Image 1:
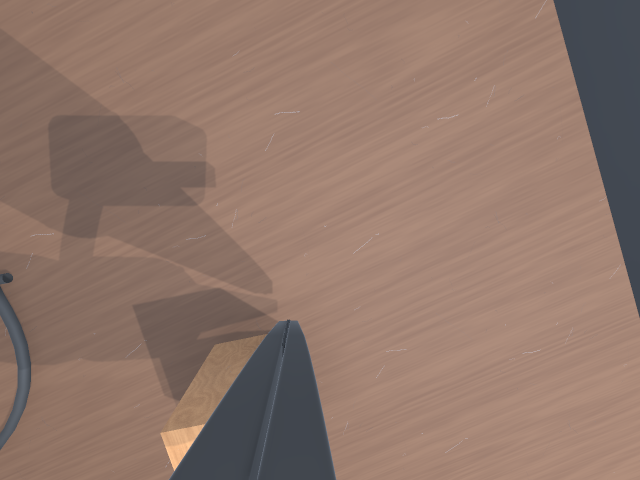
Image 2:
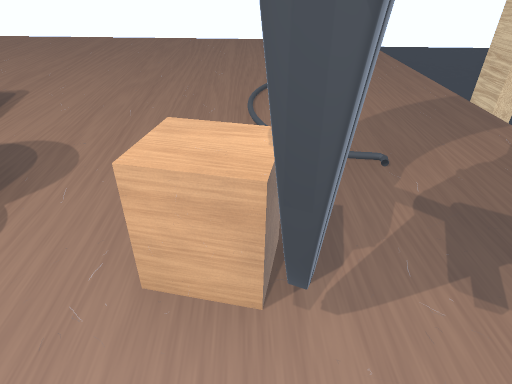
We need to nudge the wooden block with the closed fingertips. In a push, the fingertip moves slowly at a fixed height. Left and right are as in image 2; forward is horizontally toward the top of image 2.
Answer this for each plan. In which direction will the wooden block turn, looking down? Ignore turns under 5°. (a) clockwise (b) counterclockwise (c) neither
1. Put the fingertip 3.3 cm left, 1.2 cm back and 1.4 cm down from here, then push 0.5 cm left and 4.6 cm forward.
c
